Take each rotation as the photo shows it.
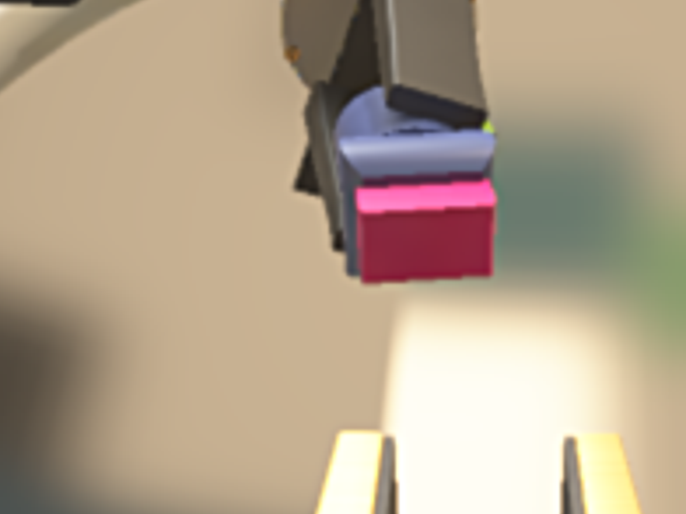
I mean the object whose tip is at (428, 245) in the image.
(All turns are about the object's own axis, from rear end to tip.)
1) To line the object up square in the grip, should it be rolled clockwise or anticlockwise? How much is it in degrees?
Clockwise, 20°
